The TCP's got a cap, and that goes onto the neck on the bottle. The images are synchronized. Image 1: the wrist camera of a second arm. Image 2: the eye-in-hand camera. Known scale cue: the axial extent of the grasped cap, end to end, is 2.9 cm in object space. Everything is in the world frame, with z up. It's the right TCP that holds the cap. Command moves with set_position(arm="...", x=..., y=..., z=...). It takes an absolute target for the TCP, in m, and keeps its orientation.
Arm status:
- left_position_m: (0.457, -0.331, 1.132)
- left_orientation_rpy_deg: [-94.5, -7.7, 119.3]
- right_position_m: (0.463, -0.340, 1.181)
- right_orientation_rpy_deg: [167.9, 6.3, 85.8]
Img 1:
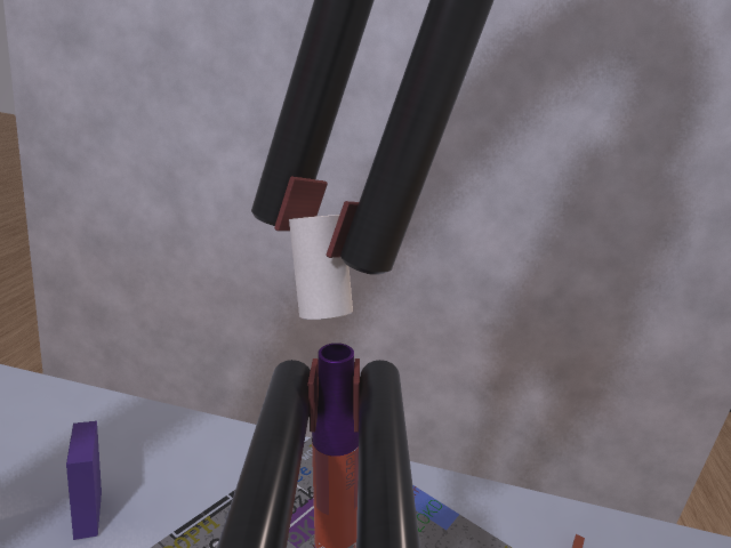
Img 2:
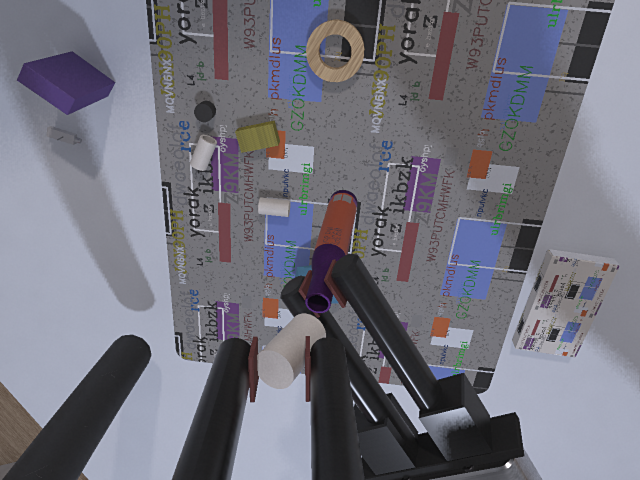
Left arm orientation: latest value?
[-94.5, -7.7, 119.3]
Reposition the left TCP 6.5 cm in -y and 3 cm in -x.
set_position(arm="left", x=0.427, y=-0.396, z=1.132)
